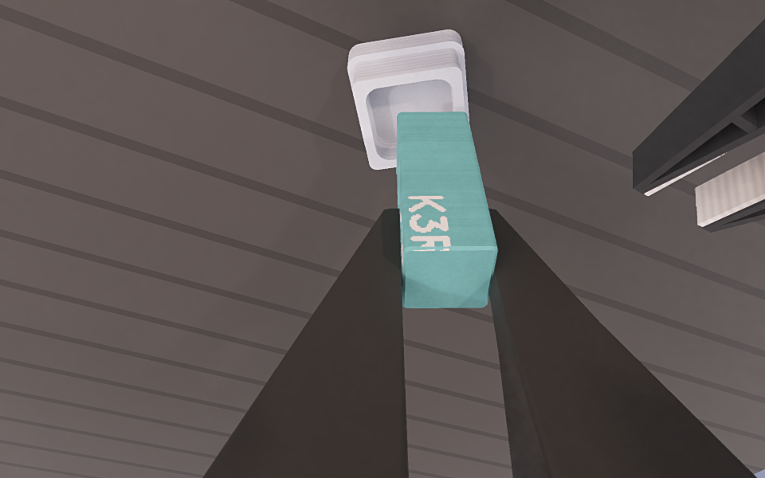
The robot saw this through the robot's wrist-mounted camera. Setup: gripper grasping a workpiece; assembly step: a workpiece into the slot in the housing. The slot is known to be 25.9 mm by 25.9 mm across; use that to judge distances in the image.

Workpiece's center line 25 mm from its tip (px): (437,195)
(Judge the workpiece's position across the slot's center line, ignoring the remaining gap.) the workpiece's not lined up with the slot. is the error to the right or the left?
to the right
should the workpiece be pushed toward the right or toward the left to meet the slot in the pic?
toward the left
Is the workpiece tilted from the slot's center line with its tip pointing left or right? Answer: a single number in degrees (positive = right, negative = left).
-1
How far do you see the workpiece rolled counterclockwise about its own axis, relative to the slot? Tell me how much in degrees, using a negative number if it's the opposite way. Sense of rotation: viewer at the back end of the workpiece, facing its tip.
-9
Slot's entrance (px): (412,121)
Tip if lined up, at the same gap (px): (414,144)
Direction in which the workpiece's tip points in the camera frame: [-0.01, -0.68, 0.73]
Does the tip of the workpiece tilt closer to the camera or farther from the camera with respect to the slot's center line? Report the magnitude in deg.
0 degrees
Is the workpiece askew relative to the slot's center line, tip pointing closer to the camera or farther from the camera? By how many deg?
0 degrees
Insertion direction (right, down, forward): [0.00, -0.68, 0.73]
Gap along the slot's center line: 12.4 mm
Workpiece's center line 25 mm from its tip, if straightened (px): (436,195)
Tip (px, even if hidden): (430,140)
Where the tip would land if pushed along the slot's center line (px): (428,117)
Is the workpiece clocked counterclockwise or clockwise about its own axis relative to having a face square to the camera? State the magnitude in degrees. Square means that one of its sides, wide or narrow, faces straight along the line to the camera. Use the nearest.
9 degrees clockwise
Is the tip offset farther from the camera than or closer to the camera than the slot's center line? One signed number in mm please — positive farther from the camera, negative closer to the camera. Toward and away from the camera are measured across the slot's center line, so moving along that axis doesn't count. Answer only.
-0.9
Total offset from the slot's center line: 4.8 mm
